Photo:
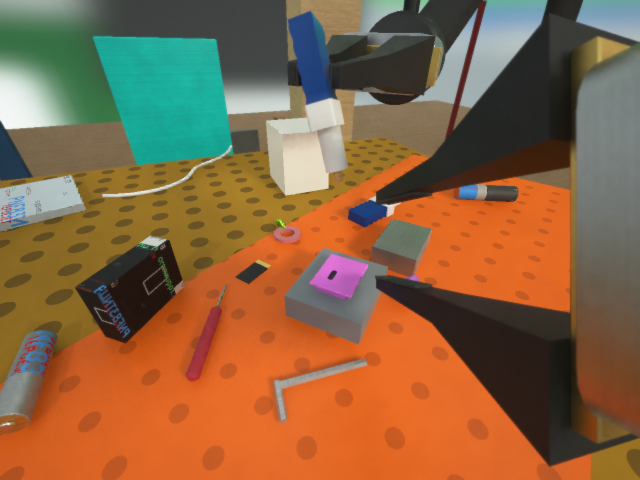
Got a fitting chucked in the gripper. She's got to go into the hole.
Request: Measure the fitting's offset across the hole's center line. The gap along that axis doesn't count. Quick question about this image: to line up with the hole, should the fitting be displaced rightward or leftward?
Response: It should be displaced leftward.
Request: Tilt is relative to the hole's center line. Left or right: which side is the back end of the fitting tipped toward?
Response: Left
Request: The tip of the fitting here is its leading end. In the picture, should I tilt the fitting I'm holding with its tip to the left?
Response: Yes
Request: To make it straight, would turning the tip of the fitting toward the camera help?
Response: No
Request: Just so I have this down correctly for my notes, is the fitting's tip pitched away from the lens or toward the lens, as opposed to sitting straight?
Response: Toward
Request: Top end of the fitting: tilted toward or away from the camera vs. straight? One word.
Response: away
